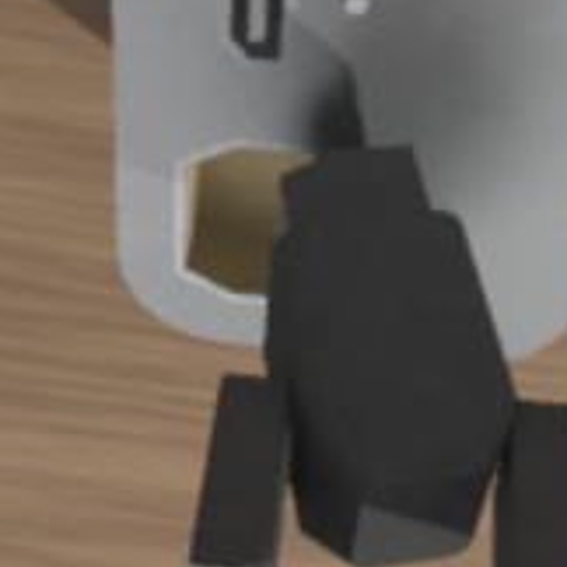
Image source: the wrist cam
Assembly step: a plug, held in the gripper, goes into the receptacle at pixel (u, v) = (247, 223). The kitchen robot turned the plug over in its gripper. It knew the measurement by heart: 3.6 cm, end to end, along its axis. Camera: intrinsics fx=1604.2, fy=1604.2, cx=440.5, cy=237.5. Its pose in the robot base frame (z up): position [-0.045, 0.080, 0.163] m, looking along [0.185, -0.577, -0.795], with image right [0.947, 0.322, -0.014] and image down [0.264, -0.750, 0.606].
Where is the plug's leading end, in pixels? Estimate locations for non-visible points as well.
[338, 210]
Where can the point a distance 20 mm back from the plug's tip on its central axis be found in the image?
[380, 375]
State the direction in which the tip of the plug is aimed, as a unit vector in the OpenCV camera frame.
[-0.24, -0.78, 0.59]
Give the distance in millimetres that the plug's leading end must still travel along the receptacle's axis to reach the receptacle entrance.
4 mm
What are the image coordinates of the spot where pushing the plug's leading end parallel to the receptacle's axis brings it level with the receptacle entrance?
[341, 187]
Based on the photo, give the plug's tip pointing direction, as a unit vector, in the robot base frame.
[-0.32, 0.17, -0.93]
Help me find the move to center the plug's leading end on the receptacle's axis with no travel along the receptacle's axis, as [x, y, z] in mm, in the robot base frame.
[-7.9, -7.7, 0.0]
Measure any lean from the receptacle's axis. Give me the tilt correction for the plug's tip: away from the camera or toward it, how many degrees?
Away from the camera, 13°
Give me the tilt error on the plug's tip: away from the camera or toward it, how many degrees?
Toward the camera, 13°
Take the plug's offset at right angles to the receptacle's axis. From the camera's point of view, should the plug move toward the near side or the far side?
Toward the far side.
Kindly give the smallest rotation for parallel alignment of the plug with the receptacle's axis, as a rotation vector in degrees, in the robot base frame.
[-10, -19, 0]
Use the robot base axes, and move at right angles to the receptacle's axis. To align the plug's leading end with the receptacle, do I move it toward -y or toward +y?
-y
